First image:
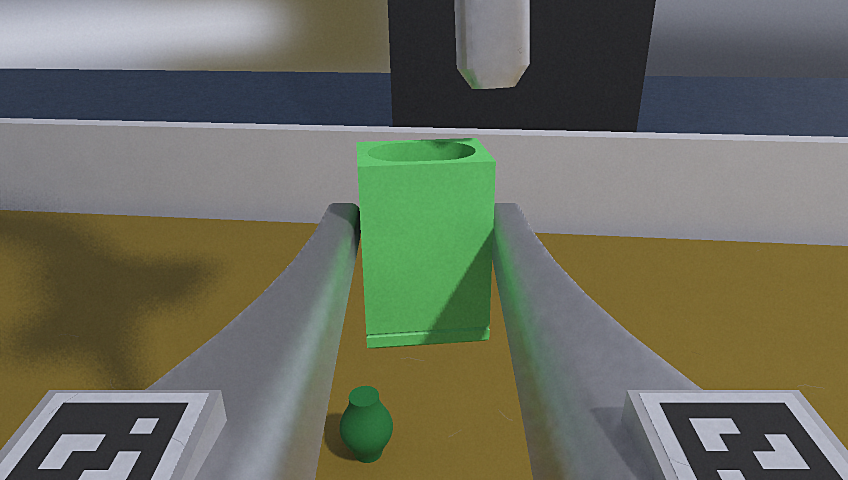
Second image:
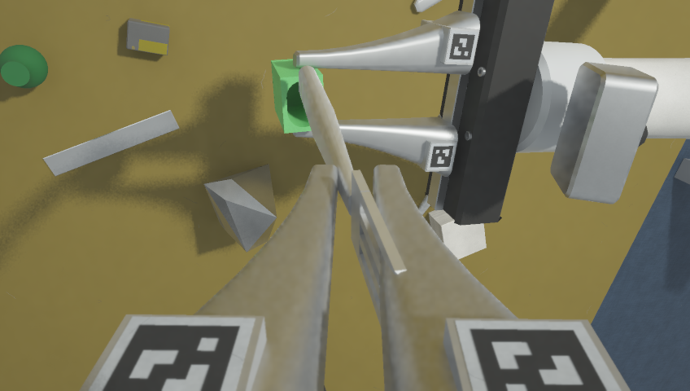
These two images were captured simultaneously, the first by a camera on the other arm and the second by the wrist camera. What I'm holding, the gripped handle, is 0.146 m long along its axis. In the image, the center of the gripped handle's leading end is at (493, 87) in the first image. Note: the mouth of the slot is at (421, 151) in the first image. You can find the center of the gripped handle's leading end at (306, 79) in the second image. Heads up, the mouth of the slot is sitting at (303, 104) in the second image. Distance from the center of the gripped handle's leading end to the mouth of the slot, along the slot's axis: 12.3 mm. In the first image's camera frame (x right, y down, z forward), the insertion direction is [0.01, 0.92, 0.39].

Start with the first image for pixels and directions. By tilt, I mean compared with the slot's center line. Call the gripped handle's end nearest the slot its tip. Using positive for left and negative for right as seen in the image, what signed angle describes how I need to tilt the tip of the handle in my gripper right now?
3°

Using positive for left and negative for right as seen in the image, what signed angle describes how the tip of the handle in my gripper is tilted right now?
-3°

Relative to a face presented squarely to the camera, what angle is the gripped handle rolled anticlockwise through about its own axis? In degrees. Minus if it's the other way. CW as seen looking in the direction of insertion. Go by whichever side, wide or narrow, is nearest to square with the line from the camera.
12

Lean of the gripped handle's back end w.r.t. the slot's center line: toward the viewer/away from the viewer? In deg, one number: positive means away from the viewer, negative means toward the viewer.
3

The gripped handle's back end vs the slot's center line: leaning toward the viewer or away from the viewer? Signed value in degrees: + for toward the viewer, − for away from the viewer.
-3

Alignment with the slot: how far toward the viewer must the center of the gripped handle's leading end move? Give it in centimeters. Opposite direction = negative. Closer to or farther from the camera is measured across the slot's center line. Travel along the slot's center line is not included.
0.2

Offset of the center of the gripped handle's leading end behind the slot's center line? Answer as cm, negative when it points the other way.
0.2
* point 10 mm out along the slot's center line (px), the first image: (421, 100)
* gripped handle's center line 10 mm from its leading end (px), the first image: (492, 33)
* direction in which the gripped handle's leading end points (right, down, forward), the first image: [0.06, 0.94, 0.33]
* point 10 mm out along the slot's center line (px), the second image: (307, 110)
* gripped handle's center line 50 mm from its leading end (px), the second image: (322, 120)
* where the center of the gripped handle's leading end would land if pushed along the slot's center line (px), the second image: (301, 73)
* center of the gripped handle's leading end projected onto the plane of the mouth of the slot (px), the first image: (491, 148)

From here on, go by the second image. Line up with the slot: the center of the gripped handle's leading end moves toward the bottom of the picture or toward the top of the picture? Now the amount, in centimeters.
down, 1.4 cm

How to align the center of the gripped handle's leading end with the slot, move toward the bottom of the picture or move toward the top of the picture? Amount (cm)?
down, 1.4 cm

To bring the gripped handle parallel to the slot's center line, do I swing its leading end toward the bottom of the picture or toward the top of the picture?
down

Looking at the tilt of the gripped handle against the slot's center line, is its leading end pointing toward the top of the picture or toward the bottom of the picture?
up
